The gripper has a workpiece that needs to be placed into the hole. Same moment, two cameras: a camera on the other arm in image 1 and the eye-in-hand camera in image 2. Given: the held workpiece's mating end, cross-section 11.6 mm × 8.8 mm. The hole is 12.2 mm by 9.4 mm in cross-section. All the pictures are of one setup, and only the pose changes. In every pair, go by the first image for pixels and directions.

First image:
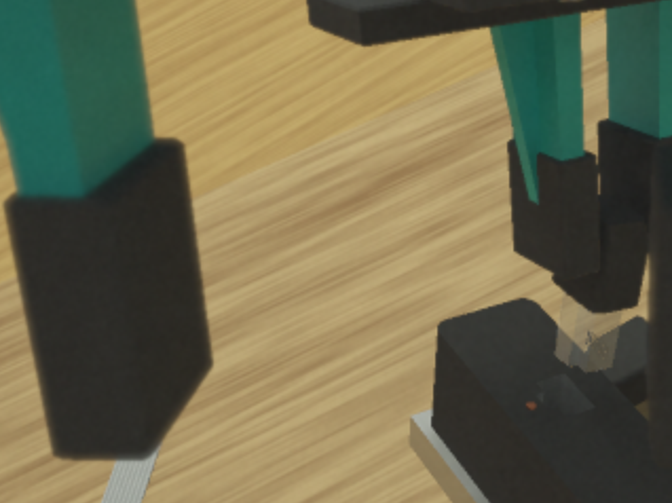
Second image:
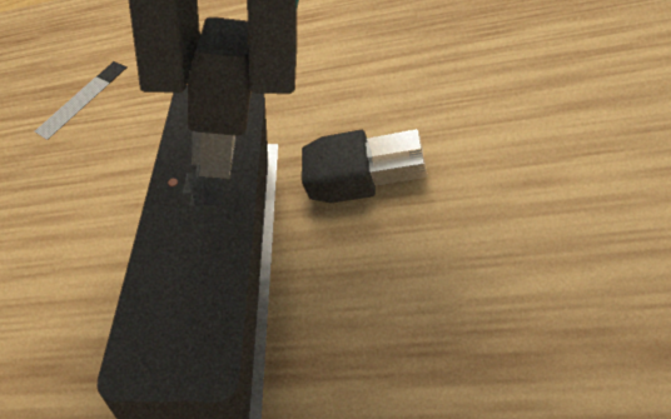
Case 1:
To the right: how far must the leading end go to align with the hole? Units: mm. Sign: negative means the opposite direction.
-2.4

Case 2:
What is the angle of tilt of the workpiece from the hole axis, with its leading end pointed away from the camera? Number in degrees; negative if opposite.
-10

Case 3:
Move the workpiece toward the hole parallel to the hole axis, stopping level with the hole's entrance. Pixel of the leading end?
(577, 391)

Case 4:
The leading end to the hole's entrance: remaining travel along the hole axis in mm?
9.4 mm

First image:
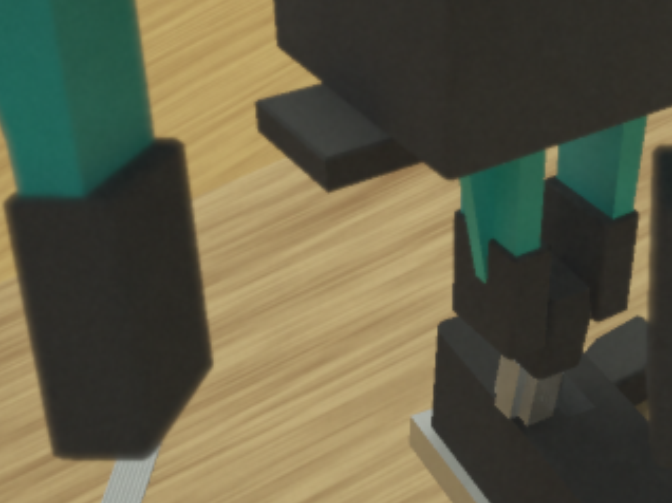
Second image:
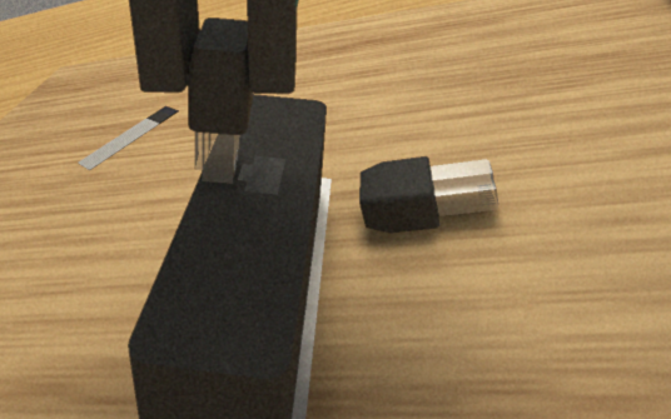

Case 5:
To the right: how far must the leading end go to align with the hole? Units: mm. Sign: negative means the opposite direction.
+8.6

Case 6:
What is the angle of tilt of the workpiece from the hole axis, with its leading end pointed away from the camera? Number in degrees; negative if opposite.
0

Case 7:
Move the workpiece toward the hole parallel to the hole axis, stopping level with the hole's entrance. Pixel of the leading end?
(522, 407)

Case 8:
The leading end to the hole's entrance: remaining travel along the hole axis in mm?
0.8 mm

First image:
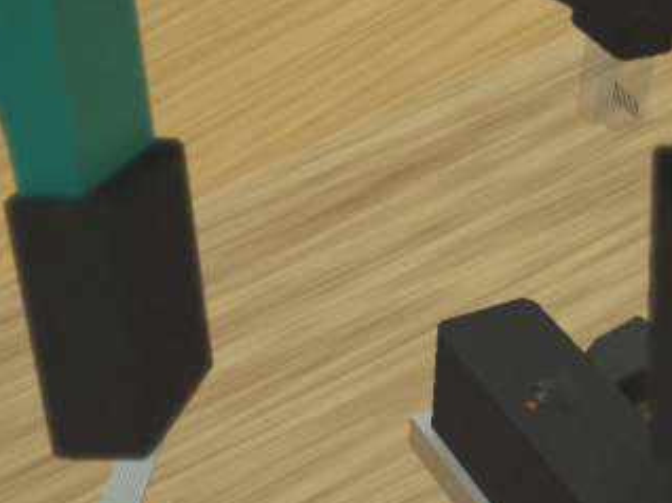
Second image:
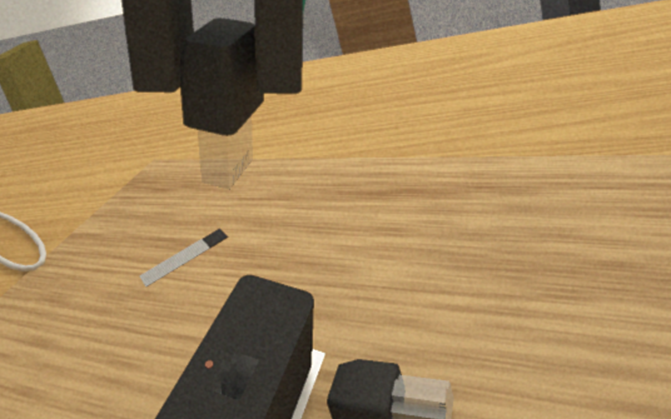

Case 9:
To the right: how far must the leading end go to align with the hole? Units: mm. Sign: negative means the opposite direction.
0.0

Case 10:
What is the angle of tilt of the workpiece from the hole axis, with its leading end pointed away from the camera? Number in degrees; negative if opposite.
0

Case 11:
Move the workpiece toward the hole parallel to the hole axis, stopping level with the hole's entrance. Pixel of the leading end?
(565, 394)

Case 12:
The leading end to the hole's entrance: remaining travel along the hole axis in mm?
66.9 mm

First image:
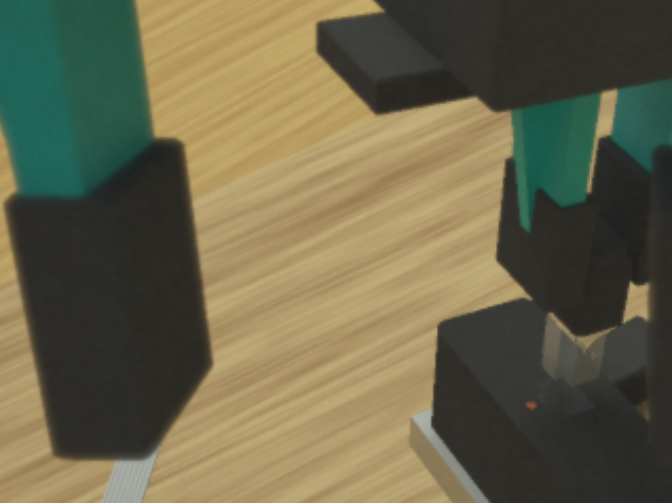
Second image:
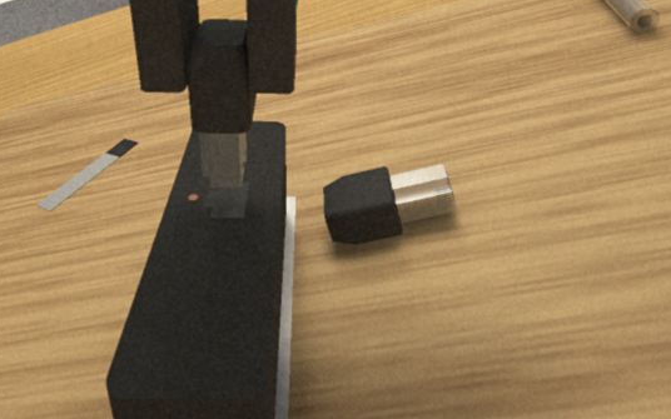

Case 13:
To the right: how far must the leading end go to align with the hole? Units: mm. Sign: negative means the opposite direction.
0.0

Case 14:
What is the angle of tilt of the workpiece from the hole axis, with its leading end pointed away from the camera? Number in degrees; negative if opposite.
0

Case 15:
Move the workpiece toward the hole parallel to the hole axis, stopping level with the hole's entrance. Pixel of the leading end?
(565, 394)

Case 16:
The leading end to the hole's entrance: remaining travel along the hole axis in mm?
7.9 mm

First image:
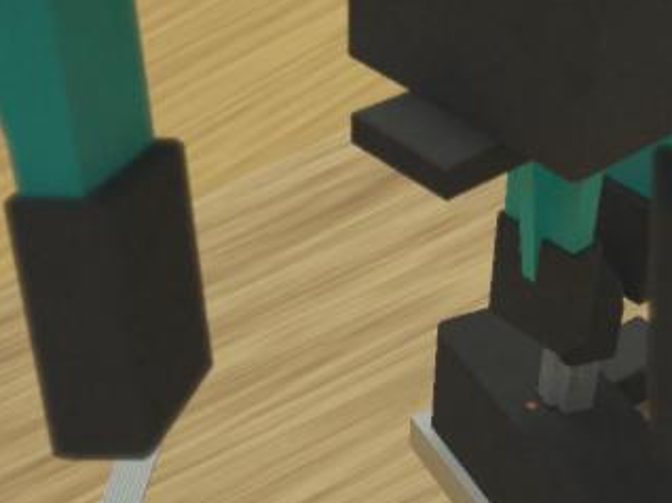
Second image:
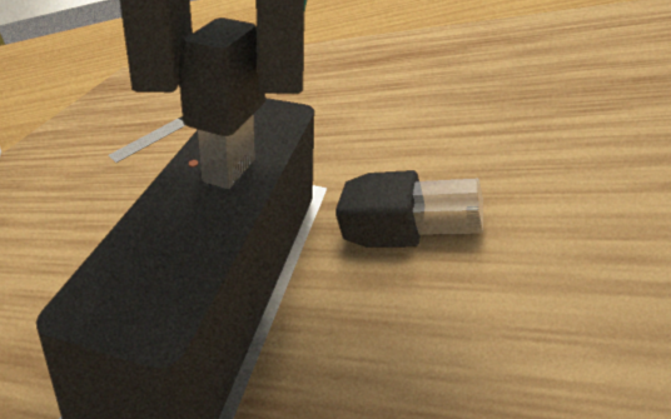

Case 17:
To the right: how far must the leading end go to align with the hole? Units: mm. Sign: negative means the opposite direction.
-0.1

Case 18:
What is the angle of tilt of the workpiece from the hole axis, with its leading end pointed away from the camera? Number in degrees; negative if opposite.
0

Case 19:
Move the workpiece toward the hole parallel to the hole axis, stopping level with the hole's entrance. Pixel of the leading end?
(565, 394)

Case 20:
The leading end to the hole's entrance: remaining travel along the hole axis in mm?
0.1 mm

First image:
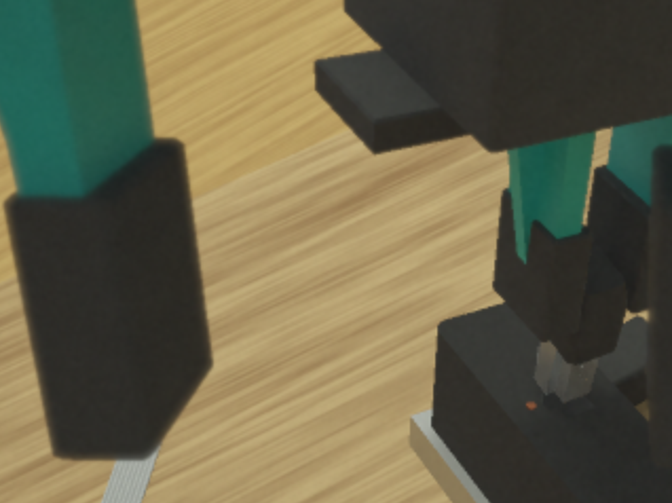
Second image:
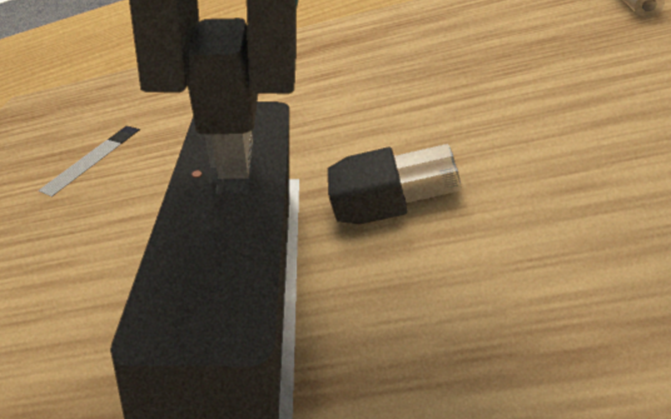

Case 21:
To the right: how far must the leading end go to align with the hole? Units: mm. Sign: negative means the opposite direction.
+1.3

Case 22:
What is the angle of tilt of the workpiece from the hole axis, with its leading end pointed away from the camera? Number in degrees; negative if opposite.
+8

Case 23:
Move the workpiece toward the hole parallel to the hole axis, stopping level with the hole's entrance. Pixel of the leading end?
(560, 388)

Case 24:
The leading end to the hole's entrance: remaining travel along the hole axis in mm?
2.6 mm
